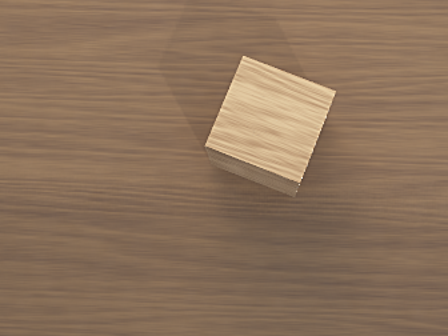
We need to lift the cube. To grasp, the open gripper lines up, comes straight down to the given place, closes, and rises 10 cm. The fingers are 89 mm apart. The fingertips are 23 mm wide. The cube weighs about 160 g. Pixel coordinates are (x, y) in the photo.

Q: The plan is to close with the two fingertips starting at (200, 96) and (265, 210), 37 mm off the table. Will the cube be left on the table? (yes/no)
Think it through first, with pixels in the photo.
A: Way in: clear.
The fingers overlap it by 27 mm from their tips.
They meet a corner or a slope.
That's too steep for friction to hold.
Answer: yes
